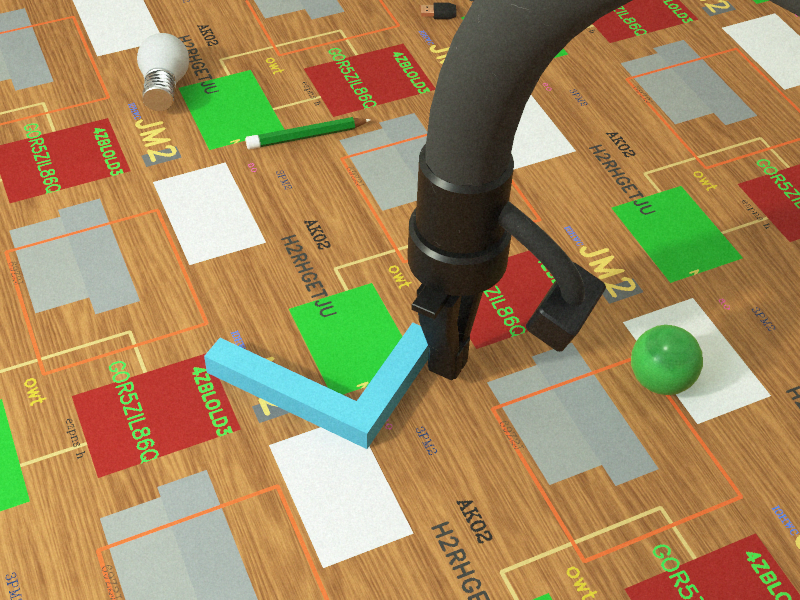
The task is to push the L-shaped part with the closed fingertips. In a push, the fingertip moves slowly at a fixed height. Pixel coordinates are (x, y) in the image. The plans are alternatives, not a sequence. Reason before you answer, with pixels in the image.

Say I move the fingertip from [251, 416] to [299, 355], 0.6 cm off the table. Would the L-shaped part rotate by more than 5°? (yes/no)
Center of mass: [332, 385]
Looking along the push, its line passes 3.5 cm left of the center of mass.
Pushing on the left turns it clockwise.
Answer: yes

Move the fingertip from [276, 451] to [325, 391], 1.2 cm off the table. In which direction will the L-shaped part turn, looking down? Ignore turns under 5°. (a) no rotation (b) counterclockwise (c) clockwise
Center of mass: [332, 385]
The line of the push goes through the center of mass.
That leaves almost no lever to turn it.
Answer: a

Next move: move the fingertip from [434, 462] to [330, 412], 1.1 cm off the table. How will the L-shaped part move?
Center of mass: [332, 385]
Looking along the push, its line passes 2.1 cm left of the center of mass.
Pushing on the left turns it clockwise.
Answer: It slides, and turns clockwise by about 15° (seen from above).

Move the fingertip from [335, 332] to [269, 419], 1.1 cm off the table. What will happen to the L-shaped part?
Center of mass: [332, 385]
Looking along the push, its line passes 2.1 cm right of the center of mass.
Pushing on the right turns it counterclockwise.
Answer: It slides, and turns counterclockwise by about 20° (seen from above).

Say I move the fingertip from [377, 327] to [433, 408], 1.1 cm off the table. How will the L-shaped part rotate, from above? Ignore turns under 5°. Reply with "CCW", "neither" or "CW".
Center of mass: [332, 385]
Looking along the push, its line passes 5.0 cm left of the center of mass.
Pushing on the left turns it clockwise.
Answer: CW

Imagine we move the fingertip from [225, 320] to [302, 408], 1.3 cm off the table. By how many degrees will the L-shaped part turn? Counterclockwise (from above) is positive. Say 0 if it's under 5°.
Center of mass: [332, 385]
Looking along the push, its line passes 2.8 cm right of the center of mass.
Pushing on the right turns it counterclockwise.
Answer: 34

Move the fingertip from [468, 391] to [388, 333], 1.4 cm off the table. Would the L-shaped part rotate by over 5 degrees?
Center of mass: [332, 385]
Looking along the push, its line passes 5.6 cm right of the center of mass.
Pushing on the right turns it counterclockwise.
Answer: Yes.

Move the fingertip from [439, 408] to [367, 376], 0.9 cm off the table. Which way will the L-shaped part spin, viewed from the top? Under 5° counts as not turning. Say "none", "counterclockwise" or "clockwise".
Center of mass: [332, 385]
Looking along the push, its line passes 1.9 cm right of the center of mass.
Pushing on the right turns it counterclockwise.
Answer: counterclockwise
